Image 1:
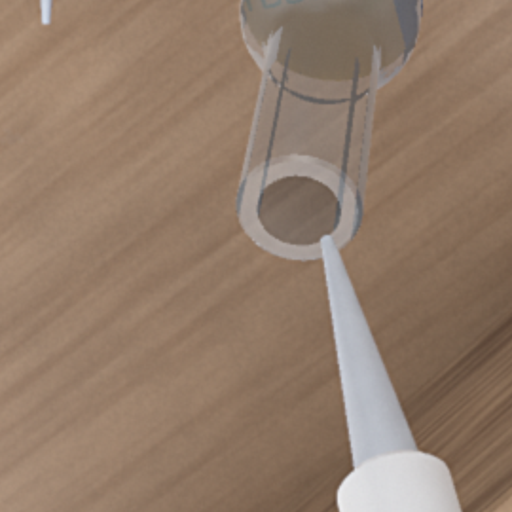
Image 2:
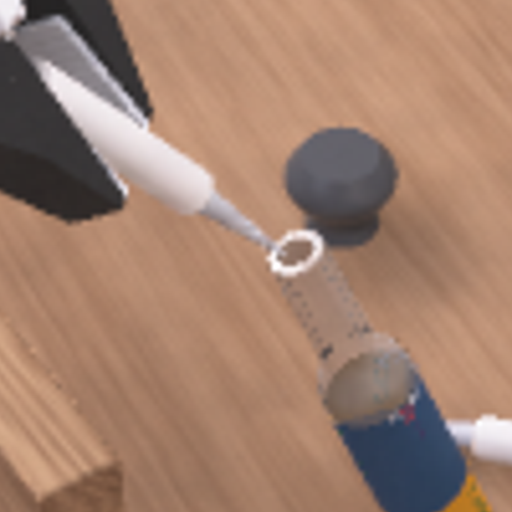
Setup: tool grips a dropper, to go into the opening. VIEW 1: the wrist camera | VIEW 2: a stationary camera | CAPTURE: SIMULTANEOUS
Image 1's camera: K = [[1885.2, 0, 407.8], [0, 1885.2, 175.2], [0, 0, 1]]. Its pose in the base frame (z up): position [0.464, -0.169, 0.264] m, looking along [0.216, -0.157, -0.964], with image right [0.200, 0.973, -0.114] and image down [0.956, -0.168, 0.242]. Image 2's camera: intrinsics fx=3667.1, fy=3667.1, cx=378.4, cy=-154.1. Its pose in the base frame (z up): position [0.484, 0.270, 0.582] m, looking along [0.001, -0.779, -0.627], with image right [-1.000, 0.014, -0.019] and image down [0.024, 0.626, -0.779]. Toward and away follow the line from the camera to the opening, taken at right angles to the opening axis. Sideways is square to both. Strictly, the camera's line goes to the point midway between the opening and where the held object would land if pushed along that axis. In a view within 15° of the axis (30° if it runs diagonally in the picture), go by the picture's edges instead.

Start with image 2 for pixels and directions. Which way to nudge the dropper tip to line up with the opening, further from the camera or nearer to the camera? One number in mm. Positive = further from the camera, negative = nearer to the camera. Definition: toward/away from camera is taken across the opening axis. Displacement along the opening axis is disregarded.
1.7
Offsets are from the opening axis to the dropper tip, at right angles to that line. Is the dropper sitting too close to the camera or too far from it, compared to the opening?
Too close
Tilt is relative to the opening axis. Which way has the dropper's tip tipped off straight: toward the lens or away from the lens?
Away from the lens, by 6°.
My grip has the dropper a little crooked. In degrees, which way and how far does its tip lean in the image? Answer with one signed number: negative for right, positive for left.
-19°
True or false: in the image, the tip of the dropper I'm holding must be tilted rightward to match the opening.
False
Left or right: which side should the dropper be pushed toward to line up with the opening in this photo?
right
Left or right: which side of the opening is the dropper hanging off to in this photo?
left
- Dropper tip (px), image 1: (326, 239)
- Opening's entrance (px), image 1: (299, 211)
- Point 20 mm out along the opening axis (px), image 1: (276, 354)
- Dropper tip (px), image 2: (282, 253)
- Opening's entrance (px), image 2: (295, 252)
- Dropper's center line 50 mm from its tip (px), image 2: (108, 135)
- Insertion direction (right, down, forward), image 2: [0.35, 0.73, 0.59]
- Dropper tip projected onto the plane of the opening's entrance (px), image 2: (287, 263)
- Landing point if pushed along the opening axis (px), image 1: (329, 221)
